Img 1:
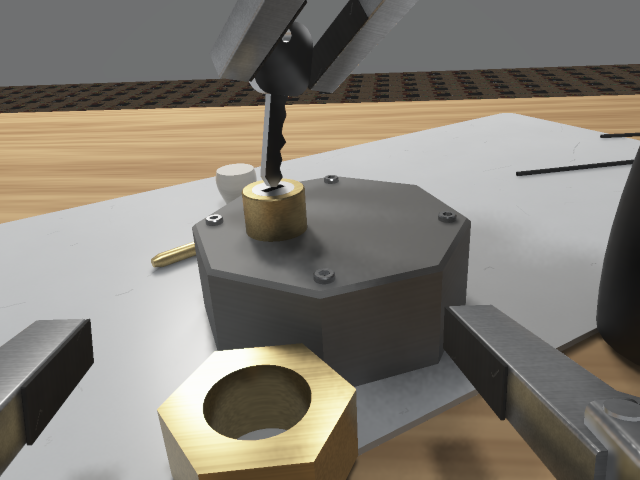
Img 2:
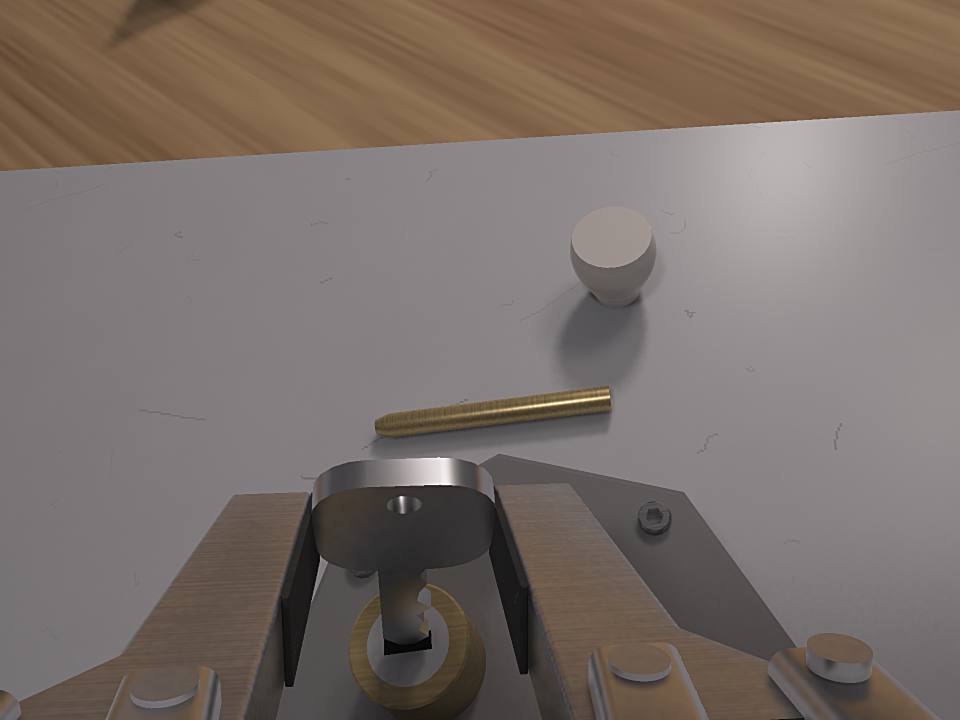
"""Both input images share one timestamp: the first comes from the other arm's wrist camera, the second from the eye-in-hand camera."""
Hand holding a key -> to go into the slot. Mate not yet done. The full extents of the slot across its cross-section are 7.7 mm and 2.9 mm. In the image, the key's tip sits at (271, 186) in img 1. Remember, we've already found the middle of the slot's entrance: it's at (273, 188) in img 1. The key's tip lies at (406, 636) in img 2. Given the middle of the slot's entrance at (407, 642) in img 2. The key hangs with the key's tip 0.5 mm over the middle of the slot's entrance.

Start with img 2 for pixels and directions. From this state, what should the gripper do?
Tilt the key's back end 14 degrees to the left and 6 degrees toward the bottom of the picture, pivoting on its leading end. Move the key 0.9 mm toward the bottom of the picture. Then push it straight in.
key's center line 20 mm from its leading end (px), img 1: (276, 121)
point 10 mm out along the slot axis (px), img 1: (270, 157)
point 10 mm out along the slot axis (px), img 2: (389, 624)
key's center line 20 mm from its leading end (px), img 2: (405, 582)
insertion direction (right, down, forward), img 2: [0.19, 0.53, 0.83]
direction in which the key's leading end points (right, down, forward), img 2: [-0.06, 0.62, 0.78]
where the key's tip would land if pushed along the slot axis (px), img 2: (407, 637)
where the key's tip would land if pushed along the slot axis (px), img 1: (271, 187)
